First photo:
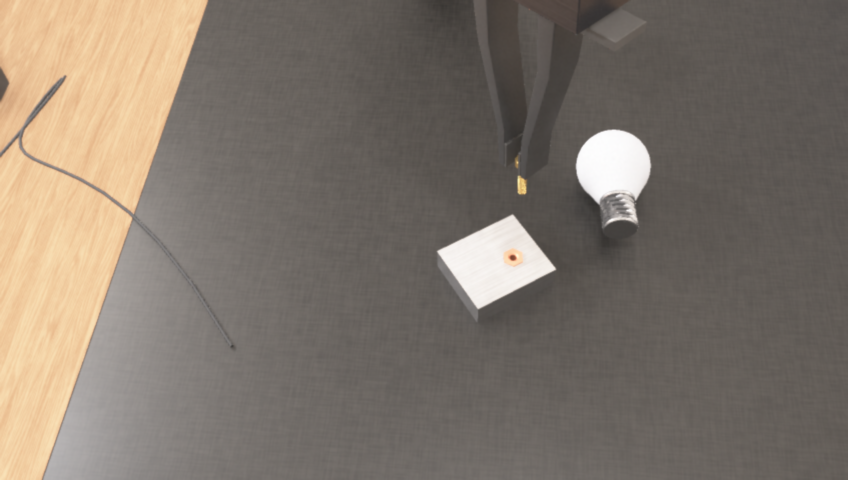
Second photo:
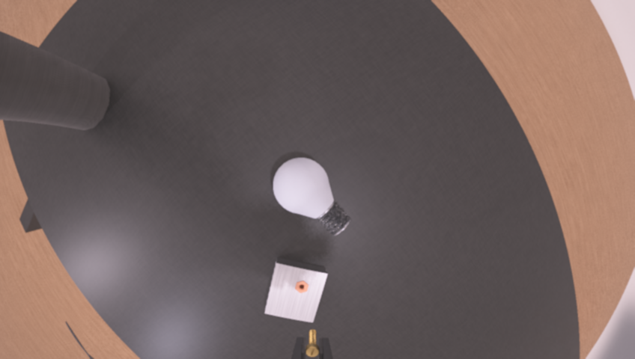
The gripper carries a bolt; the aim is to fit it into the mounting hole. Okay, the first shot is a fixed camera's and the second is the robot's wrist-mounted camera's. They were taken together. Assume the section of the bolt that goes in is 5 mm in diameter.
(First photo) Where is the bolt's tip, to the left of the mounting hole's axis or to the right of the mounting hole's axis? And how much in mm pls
2.0 mm right
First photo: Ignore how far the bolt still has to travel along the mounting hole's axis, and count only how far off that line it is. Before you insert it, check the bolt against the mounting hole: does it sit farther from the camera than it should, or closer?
Closer
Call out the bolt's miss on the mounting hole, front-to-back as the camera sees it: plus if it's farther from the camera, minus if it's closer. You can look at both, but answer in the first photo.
-5.0 mm
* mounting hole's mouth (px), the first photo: (513,256)
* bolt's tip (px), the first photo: (522,191)
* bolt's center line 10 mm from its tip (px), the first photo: (522,180)
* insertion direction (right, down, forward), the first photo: [0.03, 0.58, 0.82]
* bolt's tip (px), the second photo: (312,331)
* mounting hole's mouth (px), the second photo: (301,287)
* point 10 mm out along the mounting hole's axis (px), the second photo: (302,291)
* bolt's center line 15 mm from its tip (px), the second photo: (312,341)
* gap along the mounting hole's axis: 80.6 mm
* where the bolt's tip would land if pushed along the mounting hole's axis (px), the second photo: (306,289)
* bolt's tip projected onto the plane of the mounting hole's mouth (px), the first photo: (515,262)
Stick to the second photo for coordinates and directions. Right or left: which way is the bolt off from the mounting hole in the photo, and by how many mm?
Right, 4.4 mm
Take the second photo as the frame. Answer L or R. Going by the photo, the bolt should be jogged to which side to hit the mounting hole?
L
